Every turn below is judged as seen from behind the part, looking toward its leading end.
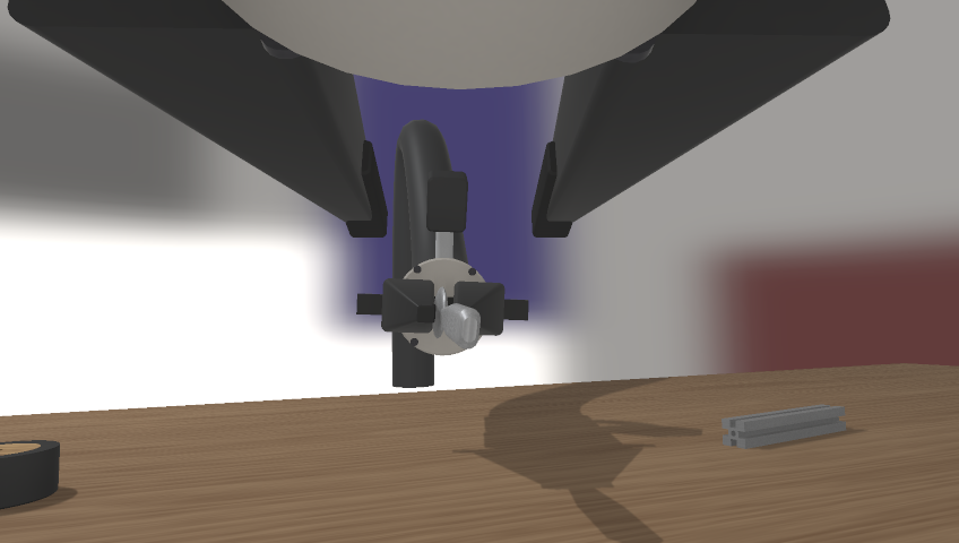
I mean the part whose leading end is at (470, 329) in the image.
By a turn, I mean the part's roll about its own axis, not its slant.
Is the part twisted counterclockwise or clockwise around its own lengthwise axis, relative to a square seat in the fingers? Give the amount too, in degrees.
4 degrees counterclockwise

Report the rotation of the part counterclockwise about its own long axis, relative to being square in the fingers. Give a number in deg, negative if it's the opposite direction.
4
